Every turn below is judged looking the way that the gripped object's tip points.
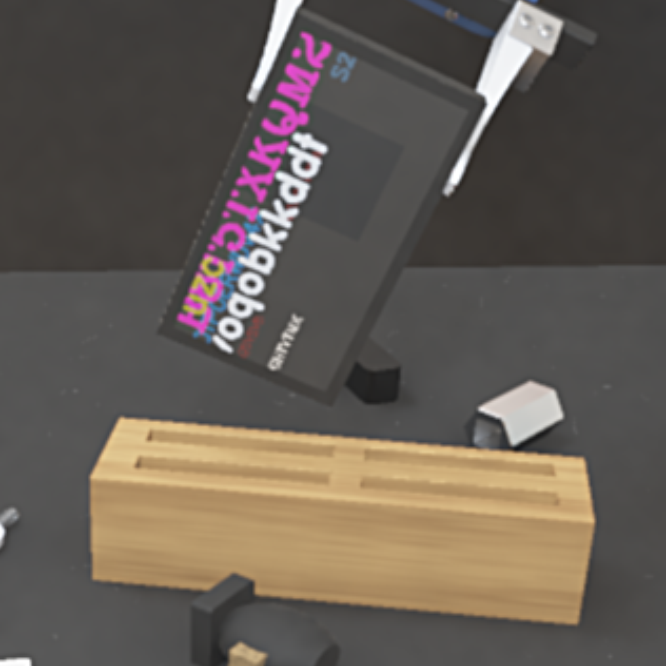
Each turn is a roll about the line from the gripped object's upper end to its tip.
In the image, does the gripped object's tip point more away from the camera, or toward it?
away
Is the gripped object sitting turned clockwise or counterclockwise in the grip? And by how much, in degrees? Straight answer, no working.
3.4° counterclockwise
